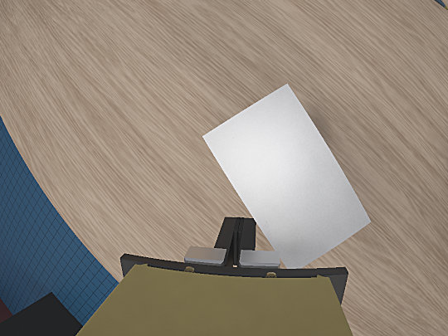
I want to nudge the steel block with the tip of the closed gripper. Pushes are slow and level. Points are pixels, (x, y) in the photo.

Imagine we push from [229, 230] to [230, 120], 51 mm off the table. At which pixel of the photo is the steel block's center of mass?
[283, 176]

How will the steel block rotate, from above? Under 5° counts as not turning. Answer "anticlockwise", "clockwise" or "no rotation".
clockwise
